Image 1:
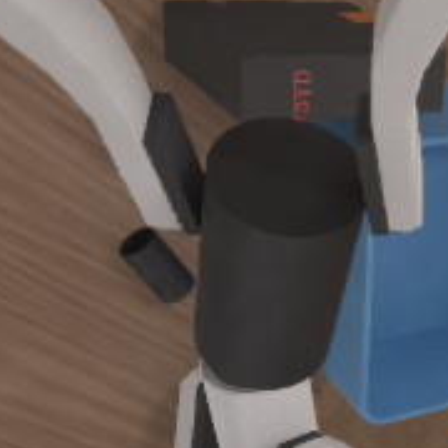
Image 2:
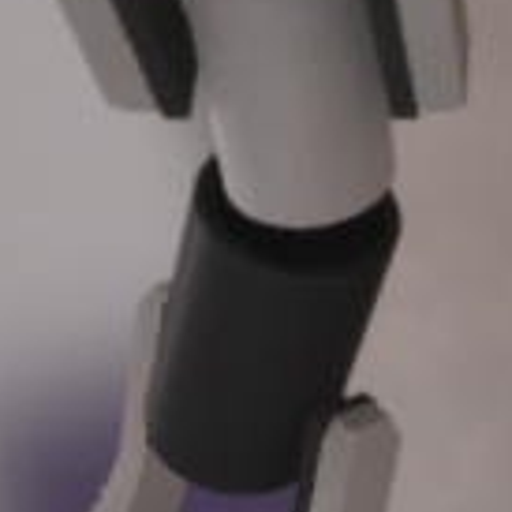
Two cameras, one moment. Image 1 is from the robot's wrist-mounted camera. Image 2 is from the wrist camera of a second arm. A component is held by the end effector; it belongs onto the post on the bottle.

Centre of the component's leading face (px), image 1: (263, 334)
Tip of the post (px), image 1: (252, 357)
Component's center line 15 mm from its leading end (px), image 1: (277, 251)
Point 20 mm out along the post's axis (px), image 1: (224, 216)
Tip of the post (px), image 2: (311, 173)
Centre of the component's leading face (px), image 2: (300, 202)
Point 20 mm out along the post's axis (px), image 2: (342, 363)
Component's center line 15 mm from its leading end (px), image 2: (262, 333)
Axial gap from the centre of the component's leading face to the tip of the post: 3.8 mm
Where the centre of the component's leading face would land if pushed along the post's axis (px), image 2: (293, 163)
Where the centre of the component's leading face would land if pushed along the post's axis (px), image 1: (268, 358)
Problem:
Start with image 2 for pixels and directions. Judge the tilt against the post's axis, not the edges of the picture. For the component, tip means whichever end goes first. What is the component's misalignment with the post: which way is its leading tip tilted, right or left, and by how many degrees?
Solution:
Right, 18 degrees
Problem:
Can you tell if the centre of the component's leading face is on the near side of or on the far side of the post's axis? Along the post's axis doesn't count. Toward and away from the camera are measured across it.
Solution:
Far side
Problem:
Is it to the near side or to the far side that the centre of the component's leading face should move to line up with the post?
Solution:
Near side
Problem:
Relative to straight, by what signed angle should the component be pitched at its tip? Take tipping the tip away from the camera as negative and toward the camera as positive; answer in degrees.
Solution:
-6°
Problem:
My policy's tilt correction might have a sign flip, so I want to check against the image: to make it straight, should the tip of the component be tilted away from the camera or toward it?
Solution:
The tip should be tilted away from the camera.
